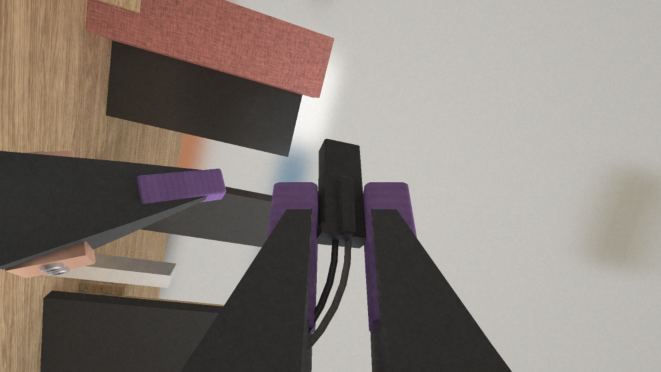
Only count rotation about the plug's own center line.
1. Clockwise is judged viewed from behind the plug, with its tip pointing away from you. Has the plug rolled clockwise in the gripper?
Yes

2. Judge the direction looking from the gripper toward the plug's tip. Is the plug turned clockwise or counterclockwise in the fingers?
Clockwise

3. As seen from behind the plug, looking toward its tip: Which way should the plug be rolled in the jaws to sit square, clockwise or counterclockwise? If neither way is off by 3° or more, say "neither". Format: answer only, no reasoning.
Counterclockwise

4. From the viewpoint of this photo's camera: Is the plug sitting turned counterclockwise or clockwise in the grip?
Clockwise
